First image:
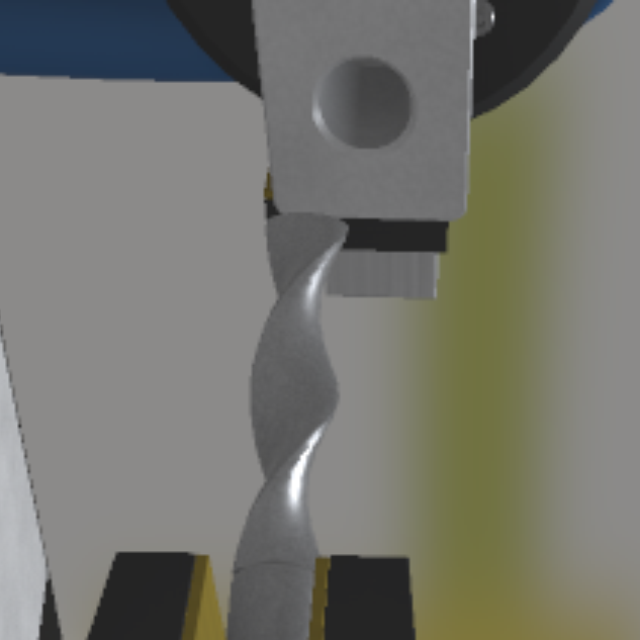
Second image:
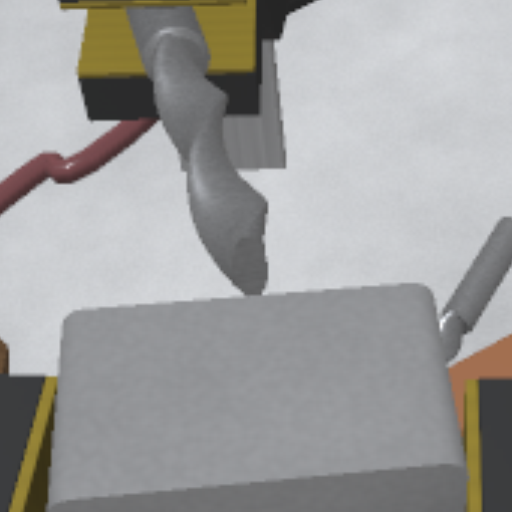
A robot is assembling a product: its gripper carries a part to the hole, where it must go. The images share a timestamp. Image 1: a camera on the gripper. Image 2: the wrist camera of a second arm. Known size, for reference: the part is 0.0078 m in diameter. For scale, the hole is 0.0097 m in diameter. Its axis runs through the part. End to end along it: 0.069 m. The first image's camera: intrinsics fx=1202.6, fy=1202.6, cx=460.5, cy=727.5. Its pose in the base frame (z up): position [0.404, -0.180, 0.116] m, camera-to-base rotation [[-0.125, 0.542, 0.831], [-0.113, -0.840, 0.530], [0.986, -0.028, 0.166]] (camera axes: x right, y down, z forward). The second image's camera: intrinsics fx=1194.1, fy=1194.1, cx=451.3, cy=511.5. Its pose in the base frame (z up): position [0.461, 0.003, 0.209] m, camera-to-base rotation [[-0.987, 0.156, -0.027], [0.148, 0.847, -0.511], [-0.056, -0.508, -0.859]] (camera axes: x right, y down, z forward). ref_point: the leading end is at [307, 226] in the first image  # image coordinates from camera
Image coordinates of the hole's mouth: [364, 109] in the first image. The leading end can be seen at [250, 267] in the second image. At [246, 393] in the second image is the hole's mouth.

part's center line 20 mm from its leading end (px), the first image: [294, 401]
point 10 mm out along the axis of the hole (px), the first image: [360, 165]
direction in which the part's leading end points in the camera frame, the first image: [0.01, -0.92, 0.38]
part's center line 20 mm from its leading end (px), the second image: [208, 150]
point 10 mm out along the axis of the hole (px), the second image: [242, 312]
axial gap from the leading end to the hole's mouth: 21 mm
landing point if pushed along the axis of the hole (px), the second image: [259, 428]
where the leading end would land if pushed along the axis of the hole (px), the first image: [321, 101]
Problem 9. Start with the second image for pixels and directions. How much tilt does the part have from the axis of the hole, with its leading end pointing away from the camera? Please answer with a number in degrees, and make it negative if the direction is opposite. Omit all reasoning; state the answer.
-1
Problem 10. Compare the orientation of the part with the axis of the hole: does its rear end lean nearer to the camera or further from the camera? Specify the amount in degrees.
1 degree further
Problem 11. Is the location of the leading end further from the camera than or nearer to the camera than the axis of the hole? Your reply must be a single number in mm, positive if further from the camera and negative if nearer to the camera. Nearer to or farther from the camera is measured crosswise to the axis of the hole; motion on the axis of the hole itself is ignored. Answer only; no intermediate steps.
4
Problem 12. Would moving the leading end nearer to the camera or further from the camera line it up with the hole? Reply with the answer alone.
nearer
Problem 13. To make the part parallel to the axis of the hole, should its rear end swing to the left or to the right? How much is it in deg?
11 degrees right
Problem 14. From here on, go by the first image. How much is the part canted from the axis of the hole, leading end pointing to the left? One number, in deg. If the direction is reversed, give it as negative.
1
